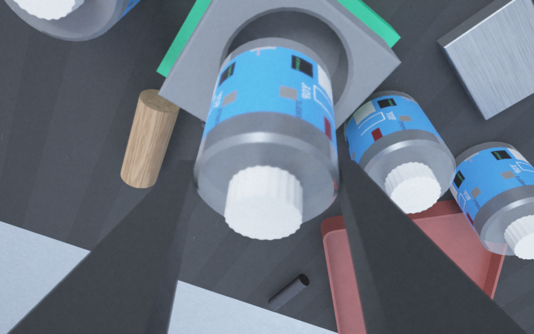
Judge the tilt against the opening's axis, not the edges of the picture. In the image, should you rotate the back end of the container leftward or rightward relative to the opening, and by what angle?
Rightward, 5°
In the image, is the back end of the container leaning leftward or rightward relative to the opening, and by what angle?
Leftward, 5°
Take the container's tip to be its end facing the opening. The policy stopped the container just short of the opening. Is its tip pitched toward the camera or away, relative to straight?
Its tip is pitched toward the camera.
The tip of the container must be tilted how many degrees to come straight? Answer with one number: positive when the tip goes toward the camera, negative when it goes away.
-10°
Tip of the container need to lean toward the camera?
No
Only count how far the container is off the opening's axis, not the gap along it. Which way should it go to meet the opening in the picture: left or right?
Right
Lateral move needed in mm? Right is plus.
6 mm
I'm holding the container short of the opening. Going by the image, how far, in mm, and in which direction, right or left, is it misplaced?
6 mm, left
